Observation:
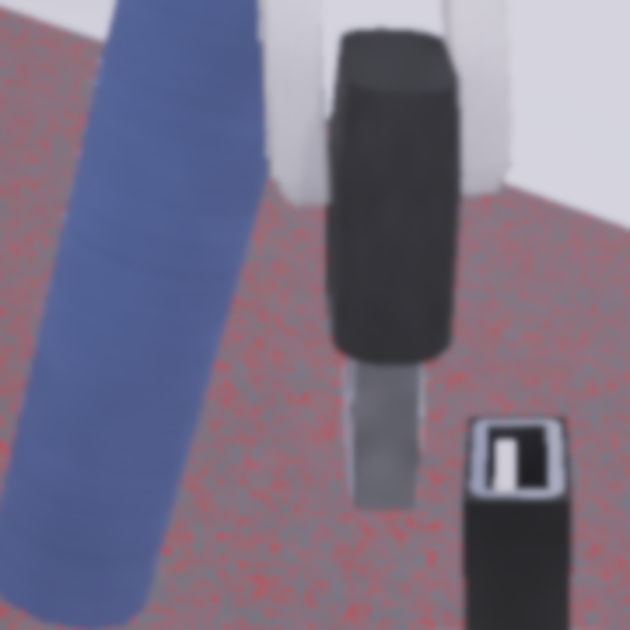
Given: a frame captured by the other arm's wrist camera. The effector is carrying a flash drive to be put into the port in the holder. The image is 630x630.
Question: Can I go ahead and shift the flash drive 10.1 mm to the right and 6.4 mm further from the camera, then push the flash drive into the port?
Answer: No. Swing the flash drive's rear end 4 deg to the left and 5 deg further from the camera, pivoting on its tip. Twist it 8 deg clockwise, as seen from its rear end. Then make that move, and push it straight in.

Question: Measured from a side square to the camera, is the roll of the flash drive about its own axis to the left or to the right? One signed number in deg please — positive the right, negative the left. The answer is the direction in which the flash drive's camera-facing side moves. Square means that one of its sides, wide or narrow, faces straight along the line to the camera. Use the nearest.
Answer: 5
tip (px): (379, 467)
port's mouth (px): (517, 456)
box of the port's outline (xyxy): [484, 424, 550, 491]
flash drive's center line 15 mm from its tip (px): (387, 271)
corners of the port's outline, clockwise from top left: (487, 424), (547, 424), (550, 491), (484, 490)
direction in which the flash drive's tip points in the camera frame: [-0.07, 0.91, 0.41]
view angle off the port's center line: 66 deg
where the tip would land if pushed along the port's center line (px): (380, 494)
